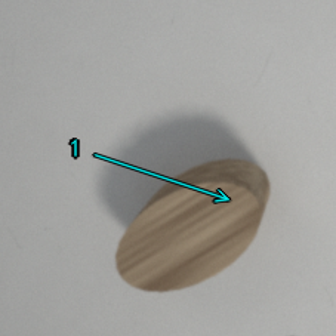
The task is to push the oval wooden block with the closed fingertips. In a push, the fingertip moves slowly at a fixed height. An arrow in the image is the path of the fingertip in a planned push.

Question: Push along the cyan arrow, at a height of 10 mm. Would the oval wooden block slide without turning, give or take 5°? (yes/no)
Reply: no
